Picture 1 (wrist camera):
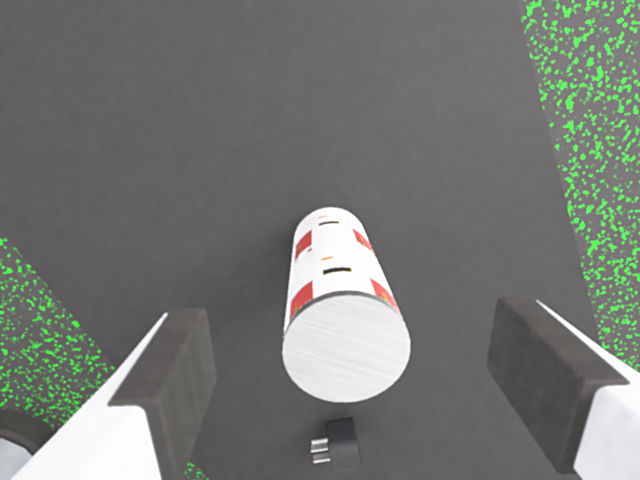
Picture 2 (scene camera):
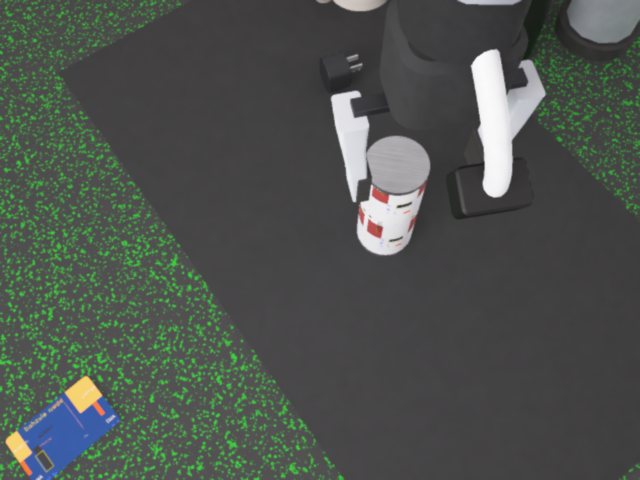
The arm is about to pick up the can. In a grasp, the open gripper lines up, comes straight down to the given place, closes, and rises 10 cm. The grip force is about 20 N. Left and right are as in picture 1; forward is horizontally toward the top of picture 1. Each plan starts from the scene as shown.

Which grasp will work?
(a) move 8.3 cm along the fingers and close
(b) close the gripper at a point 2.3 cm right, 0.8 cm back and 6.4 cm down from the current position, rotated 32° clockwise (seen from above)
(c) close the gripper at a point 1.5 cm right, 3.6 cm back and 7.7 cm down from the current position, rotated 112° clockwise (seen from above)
(c)

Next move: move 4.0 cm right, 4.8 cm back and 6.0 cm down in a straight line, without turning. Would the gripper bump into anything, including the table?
Yes

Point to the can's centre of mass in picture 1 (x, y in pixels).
(335, 279)

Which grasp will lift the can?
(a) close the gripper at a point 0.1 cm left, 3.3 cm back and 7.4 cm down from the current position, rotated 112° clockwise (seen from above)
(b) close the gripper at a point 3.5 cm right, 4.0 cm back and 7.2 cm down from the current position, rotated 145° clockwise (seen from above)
(a)

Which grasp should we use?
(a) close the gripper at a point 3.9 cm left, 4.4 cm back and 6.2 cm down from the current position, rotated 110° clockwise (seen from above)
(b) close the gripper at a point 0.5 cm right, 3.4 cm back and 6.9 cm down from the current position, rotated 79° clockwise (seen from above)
(b)

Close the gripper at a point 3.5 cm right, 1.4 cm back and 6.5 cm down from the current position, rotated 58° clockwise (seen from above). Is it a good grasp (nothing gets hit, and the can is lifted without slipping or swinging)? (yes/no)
no

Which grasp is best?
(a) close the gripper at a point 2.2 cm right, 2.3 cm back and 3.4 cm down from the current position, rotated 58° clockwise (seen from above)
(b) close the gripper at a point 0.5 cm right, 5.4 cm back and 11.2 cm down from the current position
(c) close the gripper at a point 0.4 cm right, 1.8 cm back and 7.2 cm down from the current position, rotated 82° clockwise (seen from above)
(b)

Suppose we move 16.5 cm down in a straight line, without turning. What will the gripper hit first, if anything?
The can

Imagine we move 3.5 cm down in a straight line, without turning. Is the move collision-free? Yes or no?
Yes

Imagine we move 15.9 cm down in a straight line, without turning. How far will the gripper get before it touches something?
About 14.2 cm
